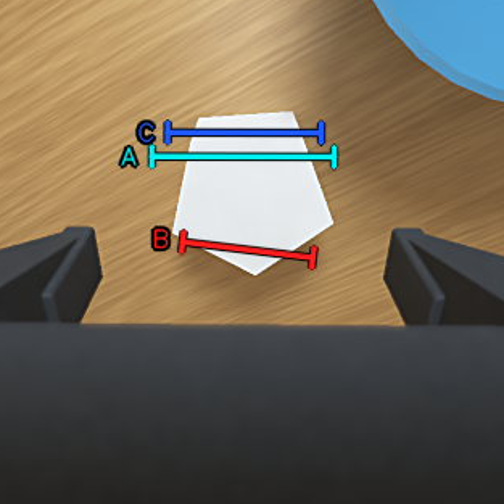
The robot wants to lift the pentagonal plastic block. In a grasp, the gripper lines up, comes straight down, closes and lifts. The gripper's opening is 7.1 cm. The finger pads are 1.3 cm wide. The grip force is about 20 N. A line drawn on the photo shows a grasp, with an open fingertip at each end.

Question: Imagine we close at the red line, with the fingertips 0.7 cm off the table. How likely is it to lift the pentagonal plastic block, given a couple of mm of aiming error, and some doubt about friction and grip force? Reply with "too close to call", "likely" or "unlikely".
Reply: unlikely
